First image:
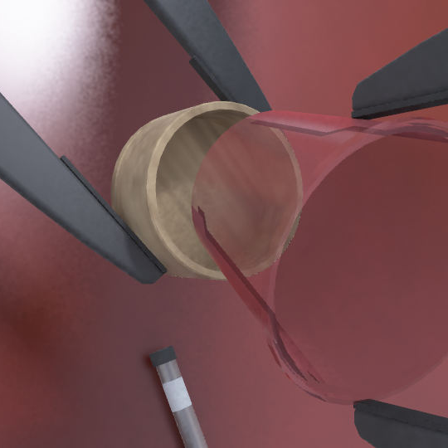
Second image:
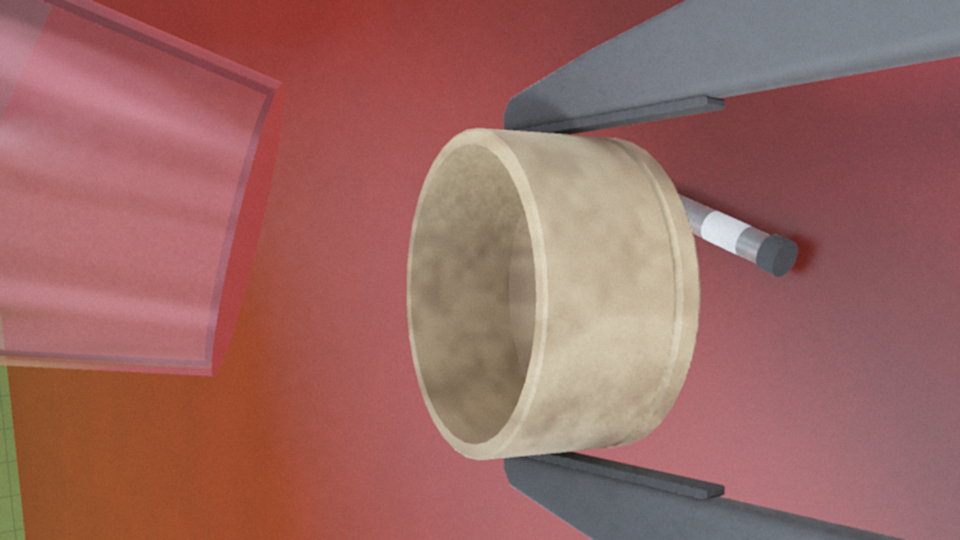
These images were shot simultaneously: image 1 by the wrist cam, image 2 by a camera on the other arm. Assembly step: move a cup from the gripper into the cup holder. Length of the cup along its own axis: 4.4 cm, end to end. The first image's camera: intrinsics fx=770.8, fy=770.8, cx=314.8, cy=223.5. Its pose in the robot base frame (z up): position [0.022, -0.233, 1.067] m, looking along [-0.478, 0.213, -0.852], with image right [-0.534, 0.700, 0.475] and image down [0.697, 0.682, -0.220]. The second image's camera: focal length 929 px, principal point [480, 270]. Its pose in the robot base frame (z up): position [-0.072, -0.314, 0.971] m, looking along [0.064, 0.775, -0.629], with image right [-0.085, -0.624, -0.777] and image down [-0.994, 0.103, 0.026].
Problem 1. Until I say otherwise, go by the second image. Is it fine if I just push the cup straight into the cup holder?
Not yet. Tilt the cup's tail end 12.9 degrees down in the image and 15.7 degrees toward the camera, pivoting on its leading end. Move the cup 8.3 mm down in the image and 3.4 mm away from the camera. Then guide it straight in.
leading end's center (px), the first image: [268, 193]
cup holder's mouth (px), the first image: [231, 190]
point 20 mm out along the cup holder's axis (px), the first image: [274, 186]
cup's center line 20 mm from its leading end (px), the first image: [319, 223]
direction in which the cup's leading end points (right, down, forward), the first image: [-0.56, -0.33, 0.76]
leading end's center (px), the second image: [250, 229]
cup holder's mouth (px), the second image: [464, 293]
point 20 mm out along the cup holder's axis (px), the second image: [325, 295]
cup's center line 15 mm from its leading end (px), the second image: [125, 200]
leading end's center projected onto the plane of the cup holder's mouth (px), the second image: [474, 233]
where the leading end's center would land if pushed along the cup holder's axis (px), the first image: [201, 199]

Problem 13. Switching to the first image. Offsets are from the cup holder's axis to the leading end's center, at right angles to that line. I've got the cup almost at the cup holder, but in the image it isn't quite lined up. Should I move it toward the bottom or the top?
top

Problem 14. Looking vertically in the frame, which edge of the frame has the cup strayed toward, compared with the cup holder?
The bottom edge
